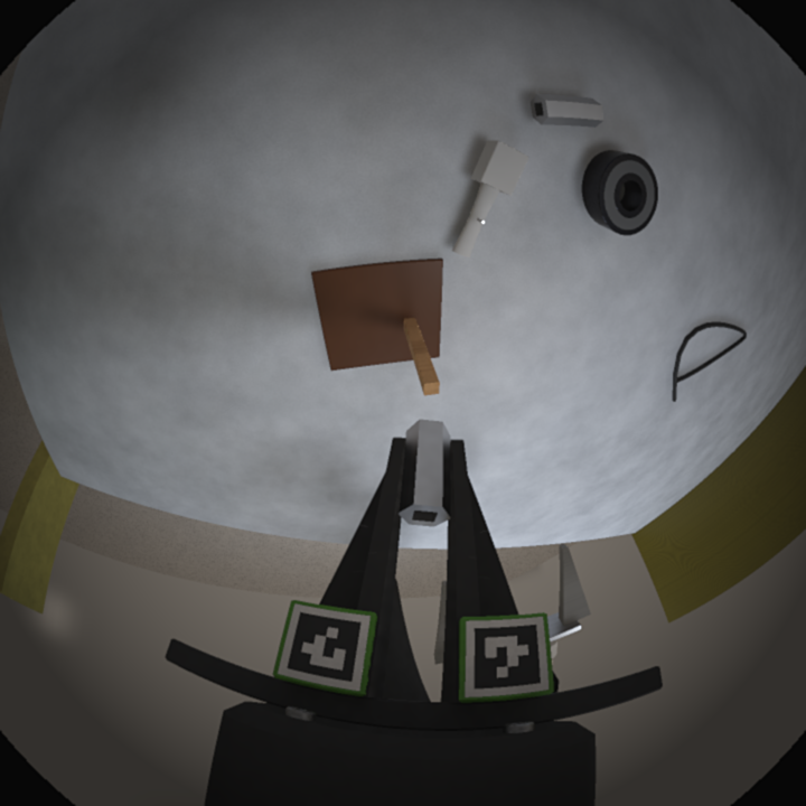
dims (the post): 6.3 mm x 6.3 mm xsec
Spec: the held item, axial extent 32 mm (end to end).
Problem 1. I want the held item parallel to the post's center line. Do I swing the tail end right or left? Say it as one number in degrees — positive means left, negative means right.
-13
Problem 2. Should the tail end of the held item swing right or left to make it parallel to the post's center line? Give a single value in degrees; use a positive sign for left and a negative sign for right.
-13
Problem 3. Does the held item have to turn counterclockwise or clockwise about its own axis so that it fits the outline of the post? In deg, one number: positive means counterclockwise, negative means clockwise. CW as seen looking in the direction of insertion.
7
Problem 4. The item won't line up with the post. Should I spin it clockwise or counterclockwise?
Spin it 7° counterclockwise.
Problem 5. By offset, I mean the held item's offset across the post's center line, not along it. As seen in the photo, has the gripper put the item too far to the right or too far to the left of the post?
It has put it too far to the left.
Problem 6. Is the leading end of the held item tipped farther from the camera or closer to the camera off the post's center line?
Farther
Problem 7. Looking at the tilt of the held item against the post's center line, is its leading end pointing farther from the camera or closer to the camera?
Farther
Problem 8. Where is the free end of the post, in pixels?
(431, 388)
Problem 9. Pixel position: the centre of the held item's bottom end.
(428, 432)
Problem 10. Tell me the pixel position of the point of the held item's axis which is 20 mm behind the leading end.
(426, 481)
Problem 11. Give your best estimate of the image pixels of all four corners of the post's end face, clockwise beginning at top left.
(424, 383), (439, 381), (439, 393), (423, 395)
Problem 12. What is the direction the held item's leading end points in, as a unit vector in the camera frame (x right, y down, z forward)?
[0.08, -0.69, 0.72]
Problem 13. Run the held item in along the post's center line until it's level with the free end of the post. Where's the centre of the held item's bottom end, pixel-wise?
(416, 390)
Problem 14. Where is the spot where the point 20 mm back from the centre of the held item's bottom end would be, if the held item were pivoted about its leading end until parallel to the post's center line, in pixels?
(441, 481)
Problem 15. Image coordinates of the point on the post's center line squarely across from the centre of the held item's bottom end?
(445, 430)
